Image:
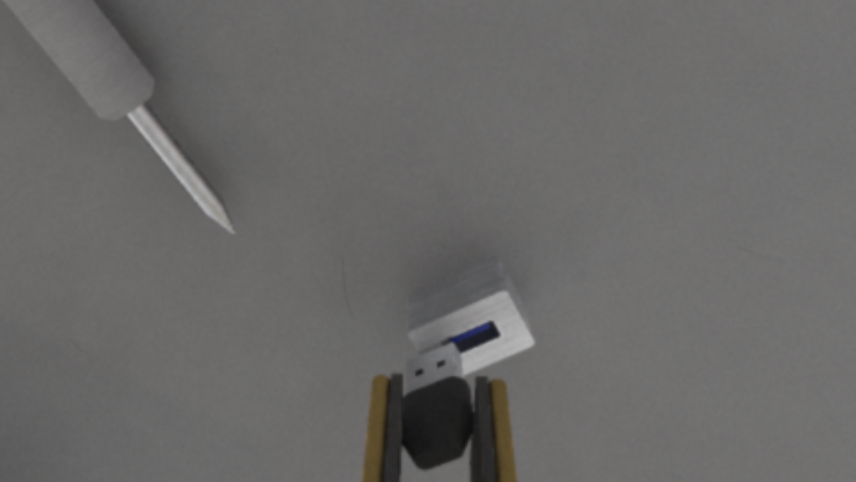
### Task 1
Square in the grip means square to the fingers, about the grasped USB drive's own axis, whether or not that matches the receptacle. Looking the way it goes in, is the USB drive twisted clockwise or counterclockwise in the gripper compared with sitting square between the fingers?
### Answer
It's twisted counterclockwise in the gripper.

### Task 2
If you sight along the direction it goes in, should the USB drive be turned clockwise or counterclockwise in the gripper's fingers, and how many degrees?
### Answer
Clockwise, 28 degrees

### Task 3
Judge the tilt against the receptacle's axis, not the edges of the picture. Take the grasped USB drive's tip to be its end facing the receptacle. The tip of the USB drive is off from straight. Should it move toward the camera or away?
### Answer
away

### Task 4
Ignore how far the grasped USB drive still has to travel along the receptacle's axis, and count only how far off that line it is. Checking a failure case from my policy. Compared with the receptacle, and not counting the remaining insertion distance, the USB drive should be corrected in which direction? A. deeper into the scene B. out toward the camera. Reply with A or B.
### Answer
B

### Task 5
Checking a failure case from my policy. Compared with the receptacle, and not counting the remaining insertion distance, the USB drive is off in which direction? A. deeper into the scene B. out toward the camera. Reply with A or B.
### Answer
A

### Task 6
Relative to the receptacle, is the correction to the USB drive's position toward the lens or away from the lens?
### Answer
Toward the lens

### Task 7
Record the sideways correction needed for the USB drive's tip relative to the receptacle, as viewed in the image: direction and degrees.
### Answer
Left, 2°

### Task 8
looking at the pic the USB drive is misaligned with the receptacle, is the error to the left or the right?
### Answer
to the left

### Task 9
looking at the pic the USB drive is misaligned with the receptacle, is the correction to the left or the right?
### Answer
to the right
